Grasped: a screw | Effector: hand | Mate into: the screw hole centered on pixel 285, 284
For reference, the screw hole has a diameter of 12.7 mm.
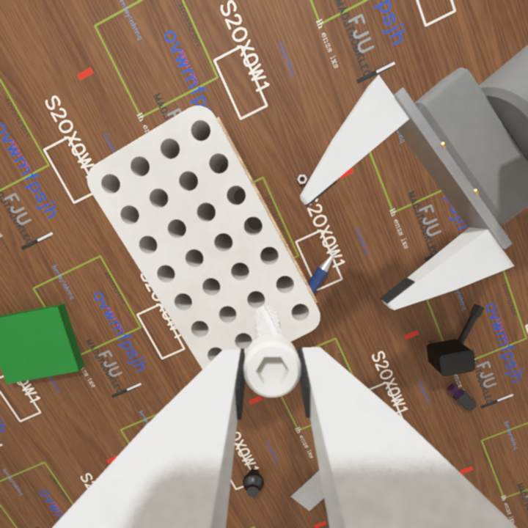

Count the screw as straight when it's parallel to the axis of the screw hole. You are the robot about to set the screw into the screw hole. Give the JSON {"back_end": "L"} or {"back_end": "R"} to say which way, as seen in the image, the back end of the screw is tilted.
{"back_end": "R"}
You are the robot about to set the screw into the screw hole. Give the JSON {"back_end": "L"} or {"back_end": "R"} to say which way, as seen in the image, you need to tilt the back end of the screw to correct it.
{"back_end": "L"}
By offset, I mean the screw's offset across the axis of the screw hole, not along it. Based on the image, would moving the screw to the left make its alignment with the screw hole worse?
Yes
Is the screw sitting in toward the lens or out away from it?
out
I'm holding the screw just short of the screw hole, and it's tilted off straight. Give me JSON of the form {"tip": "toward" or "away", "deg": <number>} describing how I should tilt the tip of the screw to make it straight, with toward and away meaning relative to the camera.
{"tip": "toward", "deg": 7}
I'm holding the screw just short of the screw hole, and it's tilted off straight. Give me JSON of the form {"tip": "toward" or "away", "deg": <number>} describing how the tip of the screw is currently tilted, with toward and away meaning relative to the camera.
{"tip": "away", "deg": 7}
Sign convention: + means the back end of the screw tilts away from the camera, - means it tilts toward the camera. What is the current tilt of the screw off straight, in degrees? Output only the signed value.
-7
